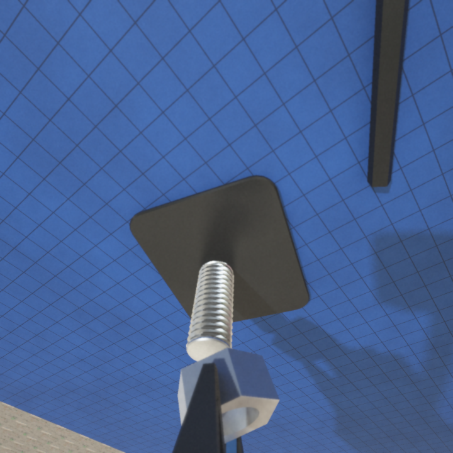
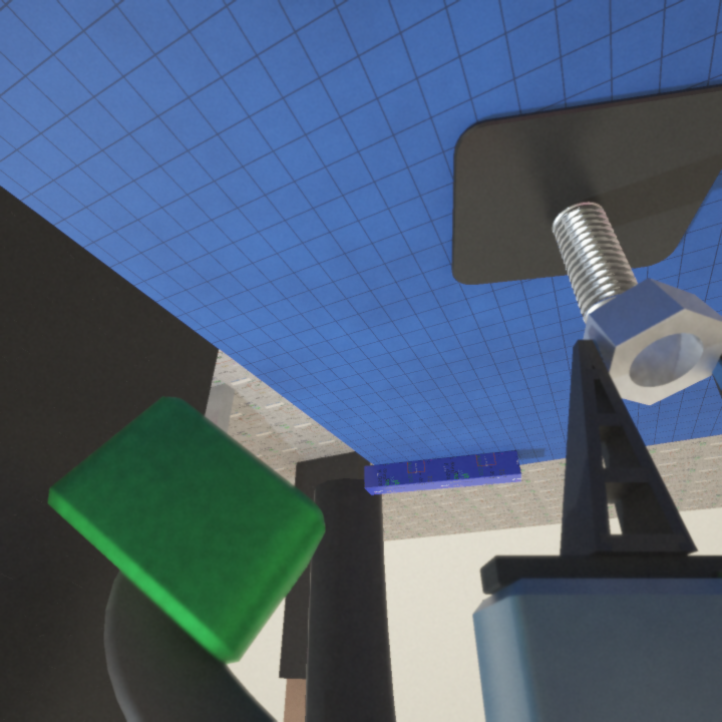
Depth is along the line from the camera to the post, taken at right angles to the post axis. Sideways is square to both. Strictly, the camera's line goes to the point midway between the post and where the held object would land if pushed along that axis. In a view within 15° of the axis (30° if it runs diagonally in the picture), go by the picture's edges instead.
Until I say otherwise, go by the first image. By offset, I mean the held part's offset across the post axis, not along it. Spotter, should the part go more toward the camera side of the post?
No
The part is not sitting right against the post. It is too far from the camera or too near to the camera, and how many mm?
Too near to the camera, by 1 mm.
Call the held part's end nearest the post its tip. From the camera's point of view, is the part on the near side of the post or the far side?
The near side.
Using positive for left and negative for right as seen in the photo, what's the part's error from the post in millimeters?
-5 mm
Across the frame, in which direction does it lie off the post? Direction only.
right
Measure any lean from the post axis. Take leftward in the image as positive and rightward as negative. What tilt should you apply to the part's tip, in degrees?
-18°
